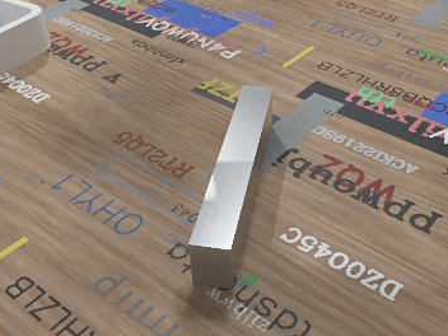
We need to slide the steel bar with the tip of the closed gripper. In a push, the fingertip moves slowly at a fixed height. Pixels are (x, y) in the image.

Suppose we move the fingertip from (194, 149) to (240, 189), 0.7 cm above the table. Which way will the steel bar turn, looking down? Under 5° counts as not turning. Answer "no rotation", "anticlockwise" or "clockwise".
no rotation
